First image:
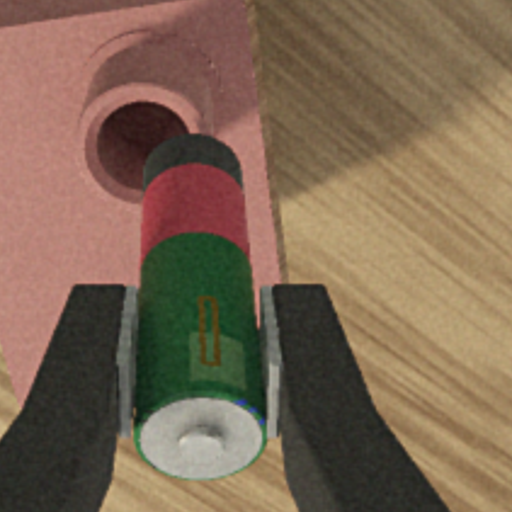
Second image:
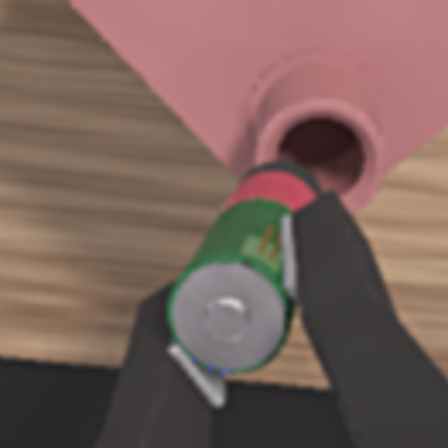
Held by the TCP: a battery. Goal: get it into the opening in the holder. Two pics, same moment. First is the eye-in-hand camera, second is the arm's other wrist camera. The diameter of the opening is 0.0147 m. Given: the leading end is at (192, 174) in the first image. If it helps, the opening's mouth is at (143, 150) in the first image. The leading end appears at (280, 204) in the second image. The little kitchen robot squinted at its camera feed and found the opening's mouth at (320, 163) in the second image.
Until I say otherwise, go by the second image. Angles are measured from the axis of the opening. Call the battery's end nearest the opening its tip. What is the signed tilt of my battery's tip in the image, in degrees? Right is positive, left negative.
6°
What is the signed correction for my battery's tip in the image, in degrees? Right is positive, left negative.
-6°
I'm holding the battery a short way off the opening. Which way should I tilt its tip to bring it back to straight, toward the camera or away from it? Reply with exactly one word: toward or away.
toward
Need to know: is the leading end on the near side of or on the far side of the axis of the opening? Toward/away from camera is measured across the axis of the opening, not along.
Far side
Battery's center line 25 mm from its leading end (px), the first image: (196, 286)
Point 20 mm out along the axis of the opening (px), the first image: (137, 207)
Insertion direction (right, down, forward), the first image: [0.00, -0.47, 0.88]
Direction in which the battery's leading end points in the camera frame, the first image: [-0.02, -0.63, 0.78]
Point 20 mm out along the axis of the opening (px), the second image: (324, 214)
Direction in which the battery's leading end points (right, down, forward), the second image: [0.14, -0.26, 0.96]
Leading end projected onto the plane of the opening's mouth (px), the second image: (280, 184)
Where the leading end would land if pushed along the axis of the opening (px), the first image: (192, 153)
